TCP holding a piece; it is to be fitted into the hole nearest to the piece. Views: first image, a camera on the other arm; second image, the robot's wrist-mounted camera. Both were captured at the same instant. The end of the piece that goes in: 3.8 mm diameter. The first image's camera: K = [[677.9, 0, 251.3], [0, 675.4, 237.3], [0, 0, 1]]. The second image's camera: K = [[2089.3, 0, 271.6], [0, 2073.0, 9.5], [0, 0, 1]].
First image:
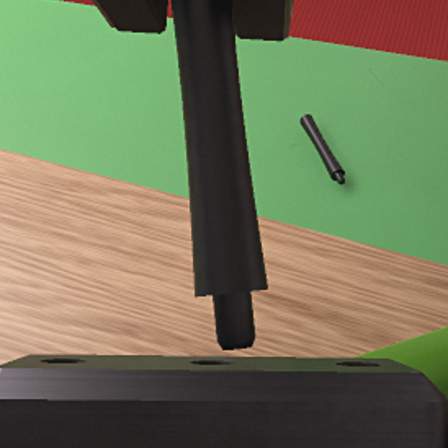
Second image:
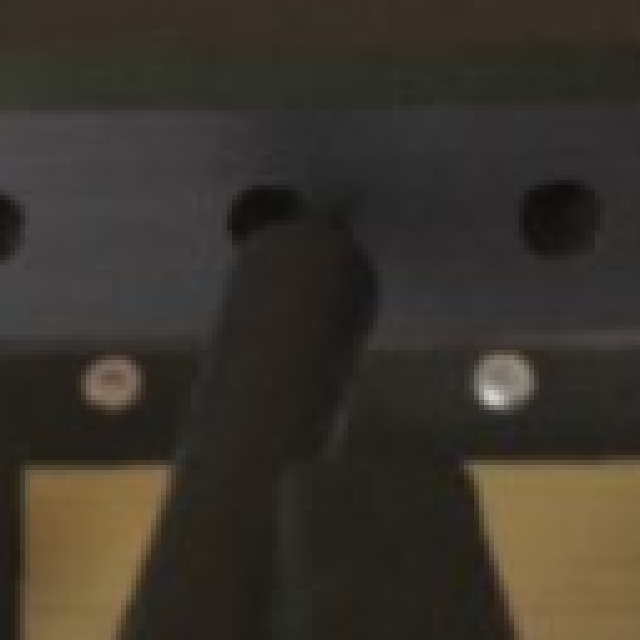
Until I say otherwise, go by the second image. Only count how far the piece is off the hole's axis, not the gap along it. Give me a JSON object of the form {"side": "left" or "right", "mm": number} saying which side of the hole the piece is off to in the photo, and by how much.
{"side": "right", "mm": 2}

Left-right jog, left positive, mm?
2 mm

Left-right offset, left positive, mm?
-2 mm

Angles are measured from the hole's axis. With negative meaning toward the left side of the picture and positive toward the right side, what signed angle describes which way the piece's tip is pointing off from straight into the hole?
+7.0°
